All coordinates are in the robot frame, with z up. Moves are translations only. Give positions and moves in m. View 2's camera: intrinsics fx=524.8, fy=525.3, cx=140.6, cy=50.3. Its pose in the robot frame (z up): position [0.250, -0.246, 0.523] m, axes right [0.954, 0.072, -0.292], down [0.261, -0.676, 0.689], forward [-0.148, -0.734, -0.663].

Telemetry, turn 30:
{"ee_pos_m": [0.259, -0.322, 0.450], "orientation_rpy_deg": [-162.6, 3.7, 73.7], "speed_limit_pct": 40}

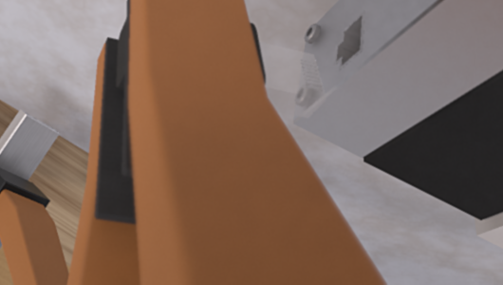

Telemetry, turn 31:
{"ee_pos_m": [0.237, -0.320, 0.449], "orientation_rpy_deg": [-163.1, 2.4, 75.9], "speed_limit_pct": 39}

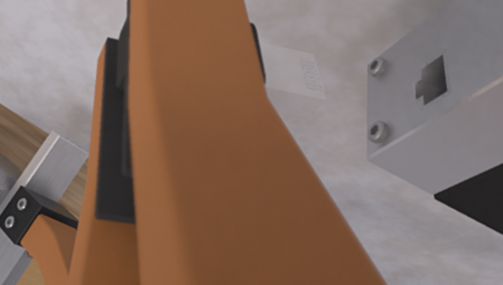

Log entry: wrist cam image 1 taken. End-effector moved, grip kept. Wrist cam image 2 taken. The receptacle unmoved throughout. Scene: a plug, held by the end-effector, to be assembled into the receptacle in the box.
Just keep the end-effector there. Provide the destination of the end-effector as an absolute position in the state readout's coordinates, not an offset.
[0.237, -0.320, 0.449]

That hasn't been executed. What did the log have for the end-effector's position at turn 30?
[0.259, -0.322, 0.450]
